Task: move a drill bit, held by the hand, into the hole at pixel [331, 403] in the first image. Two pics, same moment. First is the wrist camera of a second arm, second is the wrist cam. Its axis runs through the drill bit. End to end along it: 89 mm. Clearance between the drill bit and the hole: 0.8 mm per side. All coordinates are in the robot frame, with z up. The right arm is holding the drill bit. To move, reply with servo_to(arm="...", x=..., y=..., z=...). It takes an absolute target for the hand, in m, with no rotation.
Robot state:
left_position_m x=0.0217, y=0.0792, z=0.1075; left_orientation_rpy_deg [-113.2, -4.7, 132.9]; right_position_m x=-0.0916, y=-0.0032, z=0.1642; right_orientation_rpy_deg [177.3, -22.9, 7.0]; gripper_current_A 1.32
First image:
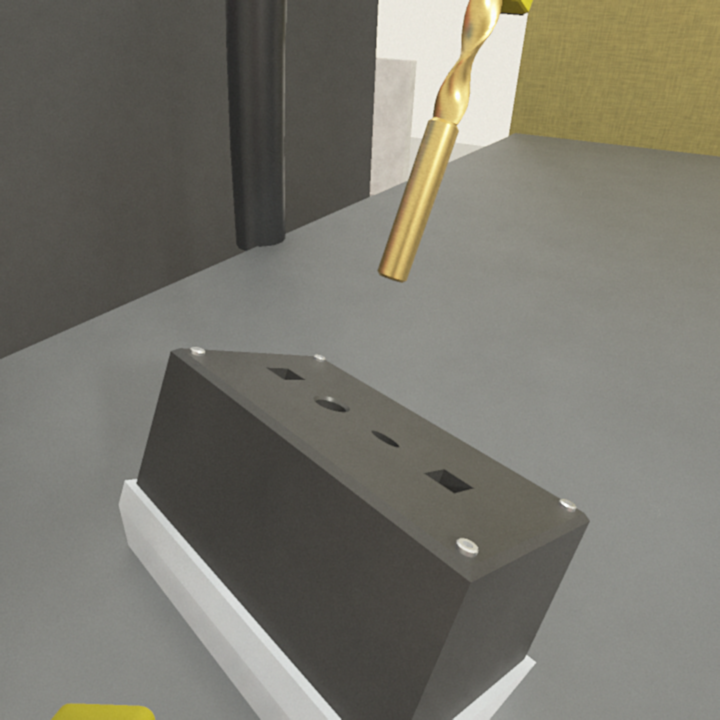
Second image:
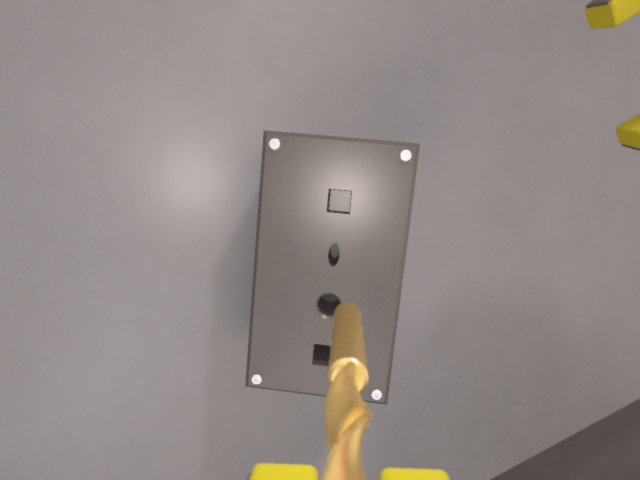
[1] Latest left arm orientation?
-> [-113.2, -4.7, 132.9]
